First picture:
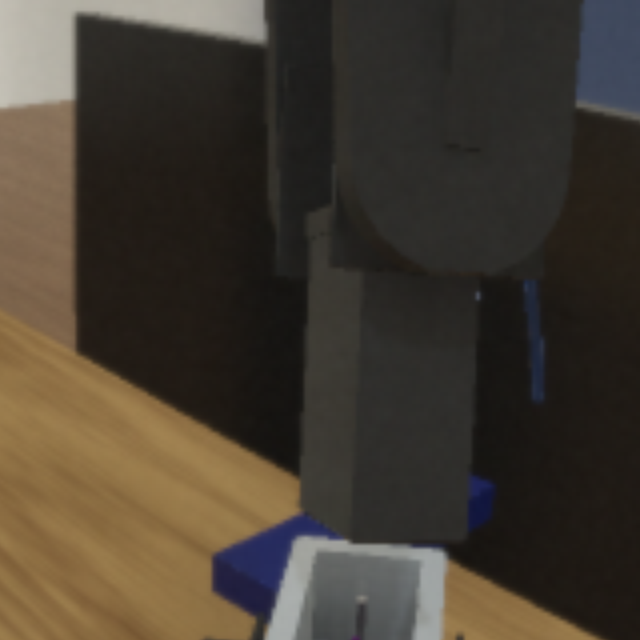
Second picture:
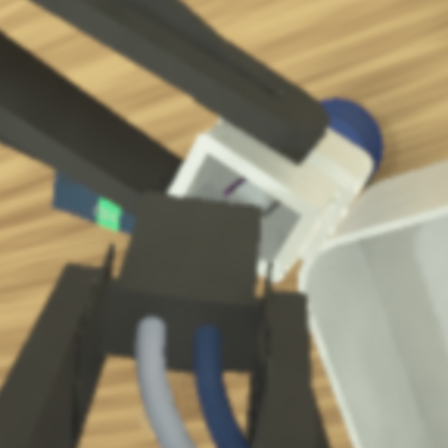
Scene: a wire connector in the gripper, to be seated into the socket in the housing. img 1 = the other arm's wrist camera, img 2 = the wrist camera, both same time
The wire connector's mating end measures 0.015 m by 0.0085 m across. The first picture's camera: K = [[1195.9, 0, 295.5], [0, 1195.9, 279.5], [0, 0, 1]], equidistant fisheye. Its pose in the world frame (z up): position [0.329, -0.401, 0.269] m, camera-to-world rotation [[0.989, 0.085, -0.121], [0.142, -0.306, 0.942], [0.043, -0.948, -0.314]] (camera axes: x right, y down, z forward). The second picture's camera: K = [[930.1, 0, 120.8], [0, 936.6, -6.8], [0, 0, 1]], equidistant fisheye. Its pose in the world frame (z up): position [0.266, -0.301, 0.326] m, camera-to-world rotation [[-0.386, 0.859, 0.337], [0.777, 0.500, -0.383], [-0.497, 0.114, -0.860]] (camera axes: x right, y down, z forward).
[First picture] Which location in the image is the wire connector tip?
(376, 527)
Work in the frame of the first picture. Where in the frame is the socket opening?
(360, 603)
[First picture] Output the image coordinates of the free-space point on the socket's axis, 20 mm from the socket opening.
(378, 369)
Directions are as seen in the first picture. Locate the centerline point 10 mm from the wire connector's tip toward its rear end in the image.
(383, 394)
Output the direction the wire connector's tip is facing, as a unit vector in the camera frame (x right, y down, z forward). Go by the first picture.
[-0.05, 1.00, -0.05]
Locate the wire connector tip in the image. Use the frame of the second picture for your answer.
(201, 226)
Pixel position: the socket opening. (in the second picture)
(239, 209)
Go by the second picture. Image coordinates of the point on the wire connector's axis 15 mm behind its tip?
(188, 288)
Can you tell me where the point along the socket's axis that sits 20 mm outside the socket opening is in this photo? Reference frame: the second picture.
(174, 264)
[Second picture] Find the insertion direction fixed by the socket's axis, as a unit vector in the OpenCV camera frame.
[0.48, -0.12, 0.87]
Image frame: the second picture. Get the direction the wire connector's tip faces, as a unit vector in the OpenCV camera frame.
[0.17, -0.25, 0.95]
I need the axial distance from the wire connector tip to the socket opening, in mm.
8.1
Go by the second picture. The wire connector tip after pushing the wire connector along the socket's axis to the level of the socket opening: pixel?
(225, 206)
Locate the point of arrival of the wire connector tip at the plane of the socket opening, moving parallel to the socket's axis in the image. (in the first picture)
(369, 616)
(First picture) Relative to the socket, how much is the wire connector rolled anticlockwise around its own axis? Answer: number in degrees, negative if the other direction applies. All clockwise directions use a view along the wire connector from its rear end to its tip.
20
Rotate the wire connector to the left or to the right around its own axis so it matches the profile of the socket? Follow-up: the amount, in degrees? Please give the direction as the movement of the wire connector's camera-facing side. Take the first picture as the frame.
20° left
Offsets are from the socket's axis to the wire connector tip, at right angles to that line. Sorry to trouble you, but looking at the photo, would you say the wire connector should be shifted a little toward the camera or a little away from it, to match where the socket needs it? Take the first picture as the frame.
away
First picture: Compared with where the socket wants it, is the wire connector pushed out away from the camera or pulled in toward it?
Pulled in
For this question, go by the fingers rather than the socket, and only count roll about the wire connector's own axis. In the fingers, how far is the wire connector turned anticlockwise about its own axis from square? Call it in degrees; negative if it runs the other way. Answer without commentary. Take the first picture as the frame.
0
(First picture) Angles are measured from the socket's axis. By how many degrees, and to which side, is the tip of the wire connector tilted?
2° to the right
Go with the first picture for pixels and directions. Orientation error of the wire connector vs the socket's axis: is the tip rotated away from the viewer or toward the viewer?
Toward
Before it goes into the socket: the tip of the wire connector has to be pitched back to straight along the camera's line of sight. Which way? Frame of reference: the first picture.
Away from the lens
